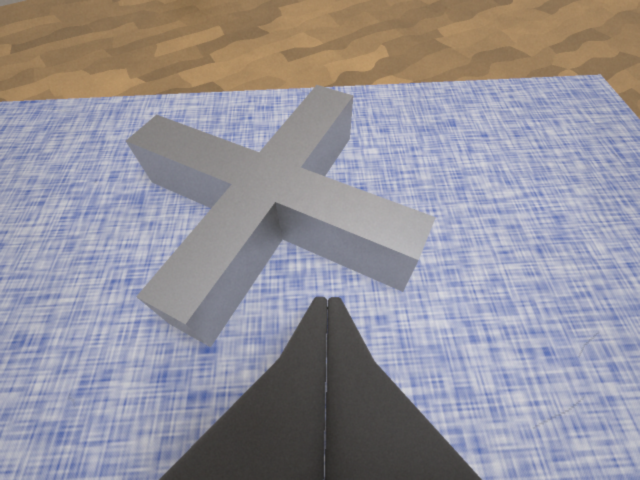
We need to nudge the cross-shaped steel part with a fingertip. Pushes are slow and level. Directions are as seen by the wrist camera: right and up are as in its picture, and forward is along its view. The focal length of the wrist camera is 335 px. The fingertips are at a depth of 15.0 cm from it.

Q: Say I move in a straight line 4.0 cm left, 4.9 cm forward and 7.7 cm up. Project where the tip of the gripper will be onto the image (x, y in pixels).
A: (258, 160)

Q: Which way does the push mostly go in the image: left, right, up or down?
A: up

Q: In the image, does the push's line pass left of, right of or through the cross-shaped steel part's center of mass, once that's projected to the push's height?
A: Through it

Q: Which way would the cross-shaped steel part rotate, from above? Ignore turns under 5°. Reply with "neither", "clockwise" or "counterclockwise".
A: neither

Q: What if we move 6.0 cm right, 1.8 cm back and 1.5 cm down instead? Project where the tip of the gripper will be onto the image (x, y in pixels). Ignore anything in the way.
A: (479, 353)

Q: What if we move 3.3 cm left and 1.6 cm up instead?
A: (253, 269)

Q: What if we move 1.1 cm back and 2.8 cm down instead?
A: (328, 377)

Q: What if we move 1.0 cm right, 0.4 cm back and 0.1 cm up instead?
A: (351, 304)
